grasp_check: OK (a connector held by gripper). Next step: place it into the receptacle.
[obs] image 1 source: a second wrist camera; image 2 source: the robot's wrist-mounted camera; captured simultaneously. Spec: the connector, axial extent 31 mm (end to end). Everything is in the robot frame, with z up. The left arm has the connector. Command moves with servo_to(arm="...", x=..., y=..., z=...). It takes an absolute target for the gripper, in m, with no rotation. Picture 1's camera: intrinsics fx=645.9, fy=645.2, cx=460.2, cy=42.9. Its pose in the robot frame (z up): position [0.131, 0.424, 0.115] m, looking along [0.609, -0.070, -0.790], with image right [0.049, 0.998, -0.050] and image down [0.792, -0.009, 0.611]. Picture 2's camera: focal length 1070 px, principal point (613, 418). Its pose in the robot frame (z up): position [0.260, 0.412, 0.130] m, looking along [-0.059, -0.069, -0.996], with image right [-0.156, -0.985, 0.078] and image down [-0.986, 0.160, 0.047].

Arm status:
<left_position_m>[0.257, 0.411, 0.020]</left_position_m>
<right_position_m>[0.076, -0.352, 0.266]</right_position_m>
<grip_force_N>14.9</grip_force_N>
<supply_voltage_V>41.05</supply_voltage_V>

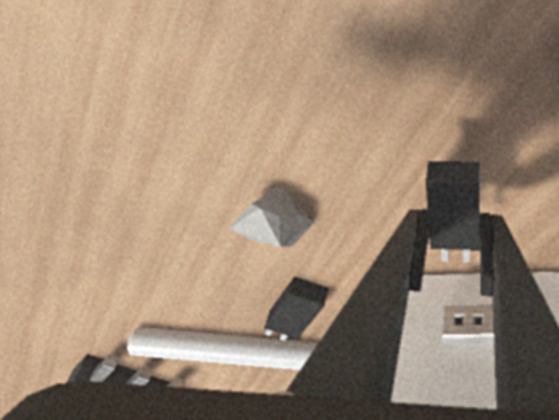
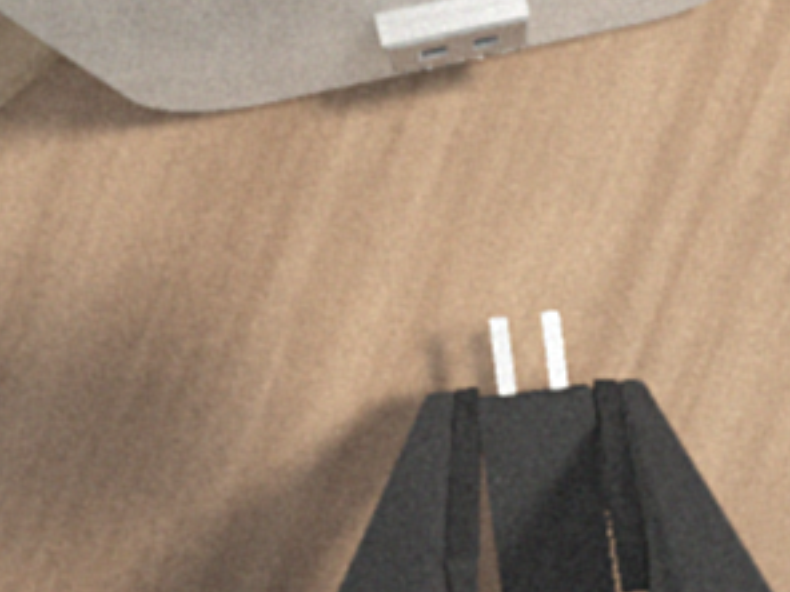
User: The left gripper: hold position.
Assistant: servo_to(arm="left", x=0.257, y=0.411, z=0.020)

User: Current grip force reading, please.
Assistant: 14.9 N

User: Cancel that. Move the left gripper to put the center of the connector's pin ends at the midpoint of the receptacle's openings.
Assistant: servo_to(arm="left", x=0.283, y=0.413, z=0.021)
